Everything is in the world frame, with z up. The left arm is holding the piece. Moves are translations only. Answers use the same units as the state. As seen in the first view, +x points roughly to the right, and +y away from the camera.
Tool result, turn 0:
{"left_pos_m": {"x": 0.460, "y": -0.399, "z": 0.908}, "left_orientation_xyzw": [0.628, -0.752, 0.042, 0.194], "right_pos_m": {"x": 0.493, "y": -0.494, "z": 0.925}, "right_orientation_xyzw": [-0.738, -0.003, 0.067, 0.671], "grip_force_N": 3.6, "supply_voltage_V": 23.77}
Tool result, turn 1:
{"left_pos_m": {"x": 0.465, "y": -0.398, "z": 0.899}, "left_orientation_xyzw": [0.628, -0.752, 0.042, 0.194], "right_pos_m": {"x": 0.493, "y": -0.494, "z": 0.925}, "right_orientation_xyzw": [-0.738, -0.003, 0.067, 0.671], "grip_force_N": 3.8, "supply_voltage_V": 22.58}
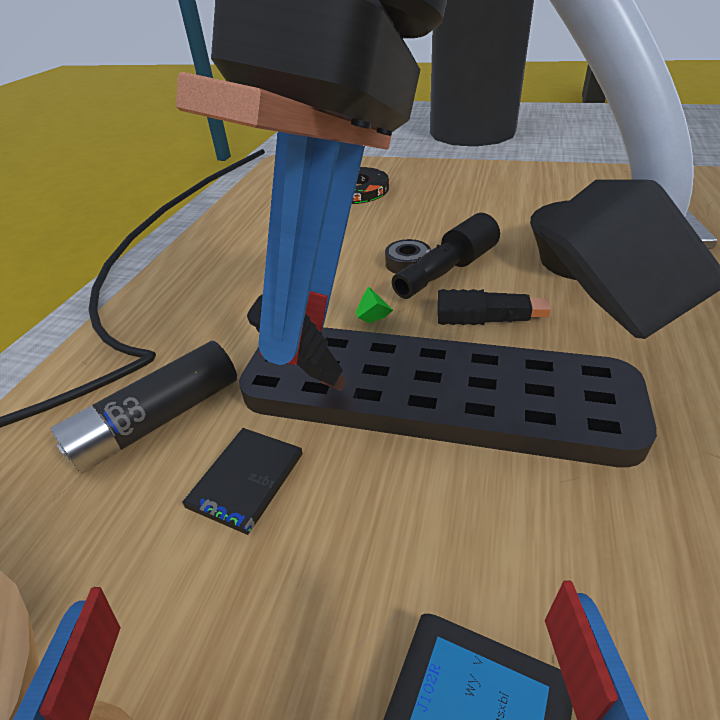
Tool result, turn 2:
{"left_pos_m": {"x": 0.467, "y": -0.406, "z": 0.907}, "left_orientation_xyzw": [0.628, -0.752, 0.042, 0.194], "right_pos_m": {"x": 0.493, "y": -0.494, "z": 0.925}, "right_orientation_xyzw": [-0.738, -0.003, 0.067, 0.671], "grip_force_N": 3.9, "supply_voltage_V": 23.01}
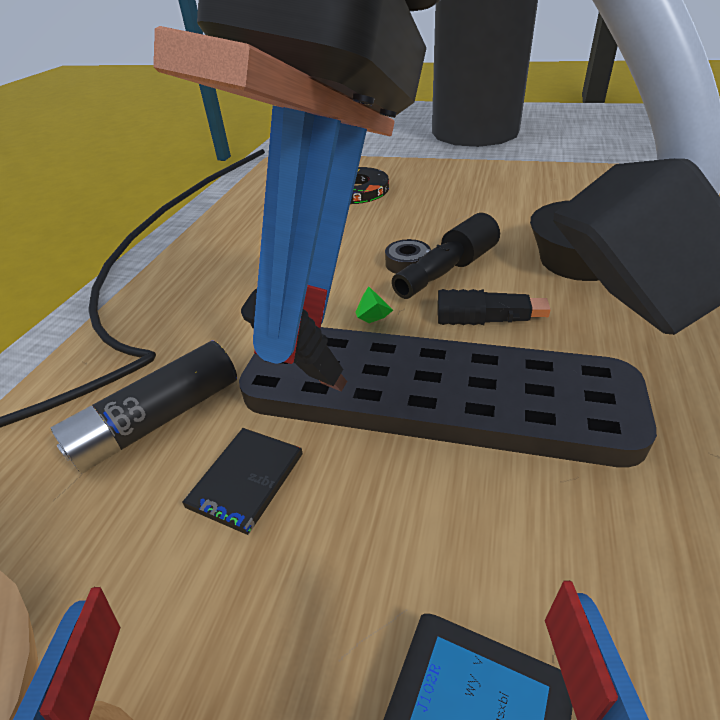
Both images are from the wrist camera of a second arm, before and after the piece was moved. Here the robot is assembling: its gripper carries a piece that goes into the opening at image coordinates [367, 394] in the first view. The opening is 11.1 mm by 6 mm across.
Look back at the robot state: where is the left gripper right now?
{"x": 0.467, "y": -0.406, "z": 0.907}

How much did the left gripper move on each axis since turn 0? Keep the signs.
{"x": 0.007, "y": -0.007, "z": -0.001}
